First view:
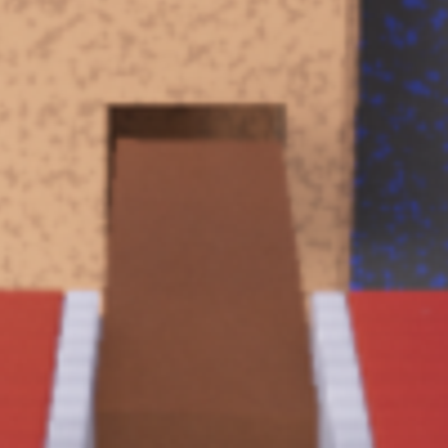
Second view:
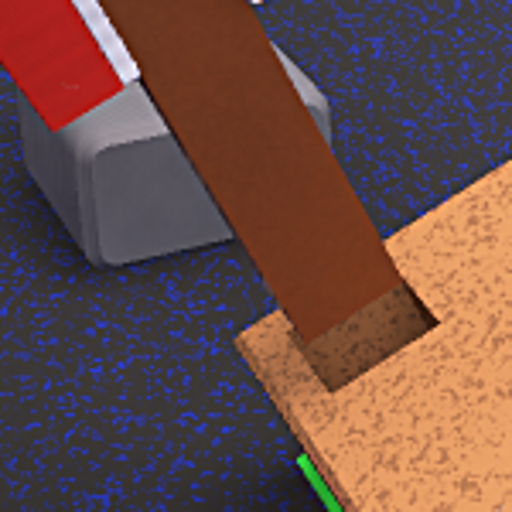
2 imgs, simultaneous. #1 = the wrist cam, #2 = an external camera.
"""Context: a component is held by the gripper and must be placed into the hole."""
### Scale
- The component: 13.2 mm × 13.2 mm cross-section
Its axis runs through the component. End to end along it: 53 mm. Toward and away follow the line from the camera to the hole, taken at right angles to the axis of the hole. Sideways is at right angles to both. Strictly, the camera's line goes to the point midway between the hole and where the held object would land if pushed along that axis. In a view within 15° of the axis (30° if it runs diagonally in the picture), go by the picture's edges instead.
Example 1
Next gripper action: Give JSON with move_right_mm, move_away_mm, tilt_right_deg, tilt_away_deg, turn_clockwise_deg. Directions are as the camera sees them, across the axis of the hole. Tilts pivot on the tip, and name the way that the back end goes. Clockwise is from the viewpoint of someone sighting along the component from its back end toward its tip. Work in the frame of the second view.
{"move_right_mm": 0.3, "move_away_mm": 0.0, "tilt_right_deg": 0, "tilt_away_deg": 0, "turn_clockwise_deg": 0}
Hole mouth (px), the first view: (194,190)
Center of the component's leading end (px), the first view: (198,218)
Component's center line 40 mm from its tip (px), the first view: (203,424)
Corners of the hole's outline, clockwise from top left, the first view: (104,102), (286,104), (282,274), (105,273)
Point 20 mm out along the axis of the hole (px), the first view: (196,274)
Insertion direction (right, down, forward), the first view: [0.00, -0.37, 0.93]
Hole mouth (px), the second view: (362,328)
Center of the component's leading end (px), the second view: (334,285)
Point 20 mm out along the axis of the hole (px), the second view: (289,203)
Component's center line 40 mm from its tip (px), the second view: (175,16)
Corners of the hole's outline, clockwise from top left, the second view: (285,332), (391,263), (441,323), (330,395)
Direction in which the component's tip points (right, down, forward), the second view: [0.37, 0.71, 0.60]
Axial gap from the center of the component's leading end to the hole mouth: 7 mm
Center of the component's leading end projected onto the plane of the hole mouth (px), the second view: (360,329)
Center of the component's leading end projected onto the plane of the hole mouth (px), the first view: (197,190)
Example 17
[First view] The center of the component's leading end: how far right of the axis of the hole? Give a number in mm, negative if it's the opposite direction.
0
